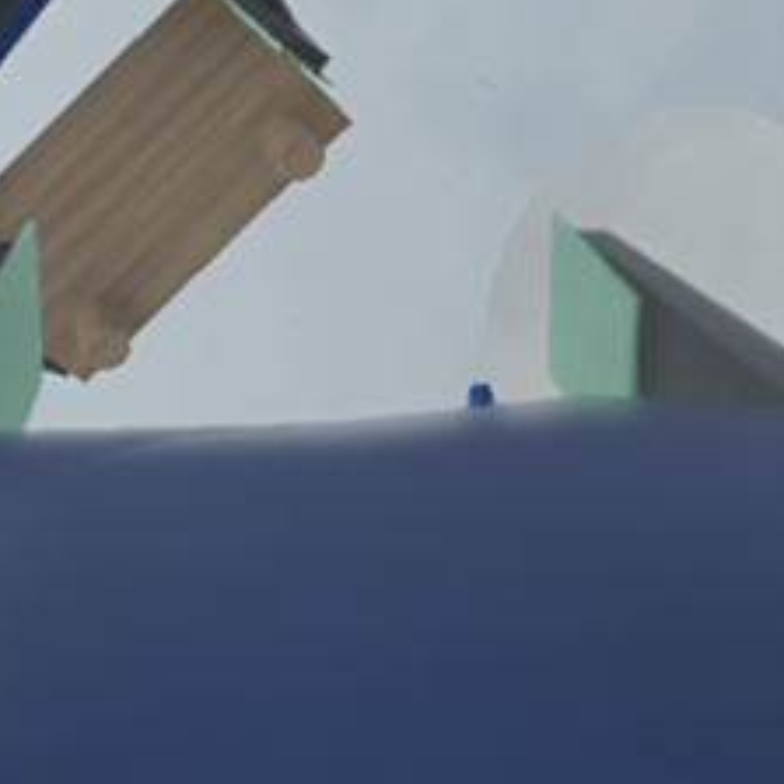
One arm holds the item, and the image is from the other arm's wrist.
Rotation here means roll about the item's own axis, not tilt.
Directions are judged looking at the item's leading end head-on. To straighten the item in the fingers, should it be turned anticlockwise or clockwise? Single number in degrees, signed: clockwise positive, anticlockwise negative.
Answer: -7.6

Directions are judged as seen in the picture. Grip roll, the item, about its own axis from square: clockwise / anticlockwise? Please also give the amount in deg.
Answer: clockwise, 7.6°
